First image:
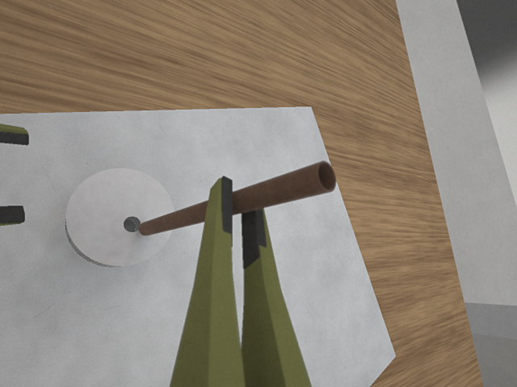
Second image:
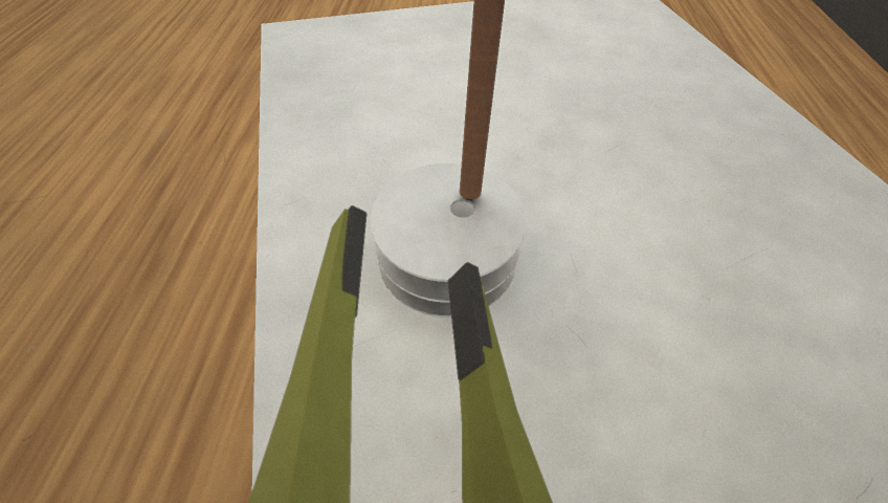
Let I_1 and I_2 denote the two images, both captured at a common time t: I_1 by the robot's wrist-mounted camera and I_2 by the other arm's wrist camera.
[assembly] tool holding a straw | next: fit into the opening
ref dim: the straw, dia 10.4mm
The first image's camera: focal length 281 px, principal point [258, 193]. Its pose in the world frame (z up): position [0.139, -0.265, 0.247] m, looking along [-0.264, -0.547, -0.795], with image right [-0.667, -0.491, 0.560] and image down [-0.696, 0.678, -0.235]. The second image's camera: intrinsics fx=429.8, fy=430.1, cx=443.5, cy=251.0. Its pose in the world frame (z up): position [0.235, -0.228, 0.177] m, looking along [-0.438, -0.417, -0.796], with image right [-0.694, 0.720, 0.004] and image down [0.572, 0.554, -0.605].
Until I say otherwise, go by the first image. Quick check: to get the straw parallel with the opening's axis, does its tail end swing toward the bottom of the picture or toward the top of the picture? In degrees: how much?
1 degree up

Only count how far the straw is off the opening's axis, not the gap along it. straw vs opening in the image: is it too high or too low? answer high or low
low

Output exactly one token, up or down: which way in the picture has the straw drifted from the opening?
down

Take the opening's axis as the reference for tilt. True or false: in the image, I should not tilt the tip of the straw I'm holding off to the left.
True

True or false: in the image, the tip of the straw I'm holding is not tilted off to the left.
False
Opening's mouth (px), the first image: [132, 224]
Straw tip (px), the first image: [146, 228]
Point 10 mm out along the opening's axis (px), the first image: [135, 222]
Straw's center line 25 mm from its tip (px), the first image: [159, 224]
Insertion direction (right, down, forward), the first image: [-0.56, 0.23, 0.79]
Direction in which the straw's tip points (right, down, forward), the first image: [-0.66, 0.20, 0.73]
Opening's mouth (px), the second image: [462, 208]
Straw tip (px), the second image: [470, 192]
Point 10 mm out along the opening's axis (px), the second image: [463, 192]
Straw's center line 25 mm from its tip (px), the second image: [474, 146]
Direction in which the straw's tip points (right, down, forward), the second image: [-0.04, 0.70, 0.72]
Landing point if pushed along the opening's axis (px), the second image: [470, 194]
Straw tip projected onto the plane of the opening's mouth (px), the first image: [145, 229]
